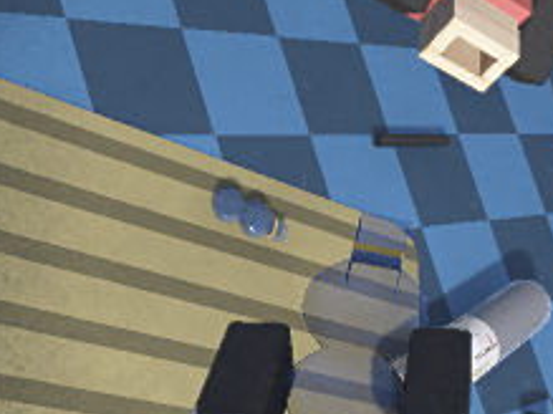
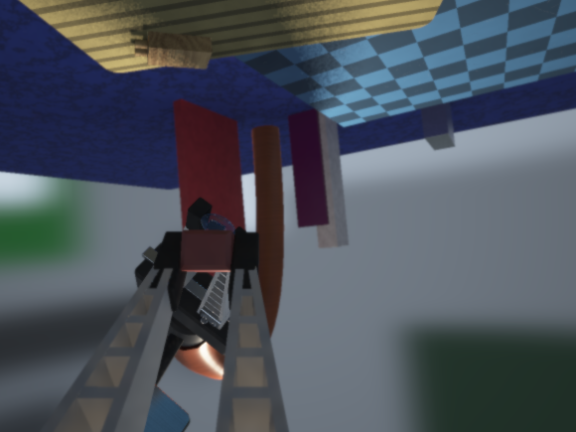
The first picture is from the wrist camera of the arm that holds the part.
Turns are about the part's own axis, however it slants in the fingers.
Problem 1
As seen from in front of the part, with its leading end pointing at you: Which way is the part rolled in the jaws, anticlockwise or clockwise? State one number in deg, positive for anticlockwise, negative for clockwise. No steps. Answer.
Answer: +7
